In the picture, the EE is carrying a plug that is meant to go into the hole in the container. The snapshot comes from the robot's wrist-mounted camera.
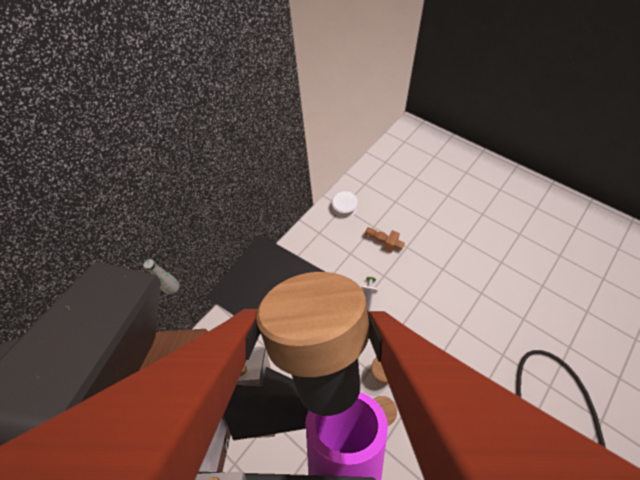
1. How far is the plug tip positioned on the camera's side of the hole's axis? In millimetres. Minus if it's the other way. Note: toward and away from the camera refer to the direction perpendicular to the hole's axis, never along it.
0
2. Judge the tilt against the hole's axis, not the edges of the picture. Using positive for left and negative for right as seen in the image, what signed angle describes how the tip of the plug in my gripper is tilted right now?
-9°
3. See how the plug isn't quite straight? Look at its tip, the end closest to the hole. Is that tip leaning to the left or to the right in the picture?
Right
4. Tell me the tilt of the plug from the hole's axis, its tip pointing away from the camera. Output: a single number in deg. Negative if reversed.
1
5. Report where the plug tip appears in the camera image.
[329, 387]
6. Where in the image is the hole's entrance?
[346, 422]
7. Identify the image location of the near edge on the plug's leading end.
[328, 415]
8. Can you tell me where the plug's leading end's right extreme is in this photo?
[360, 386]
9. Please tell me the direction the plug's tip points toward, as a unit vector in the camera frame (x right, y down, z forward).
[0.17, 0.85, 0.50]
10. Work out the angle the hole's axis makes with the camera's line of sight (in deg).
35°
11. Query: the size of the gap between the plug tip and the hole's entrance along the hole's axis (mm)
18 mm
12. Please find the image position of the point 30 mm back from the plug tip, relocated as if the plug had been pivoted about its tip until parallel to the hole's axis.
[329, 315]
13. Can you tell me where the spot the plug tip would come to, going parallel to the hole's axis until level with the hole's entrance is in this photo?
[329, 422]
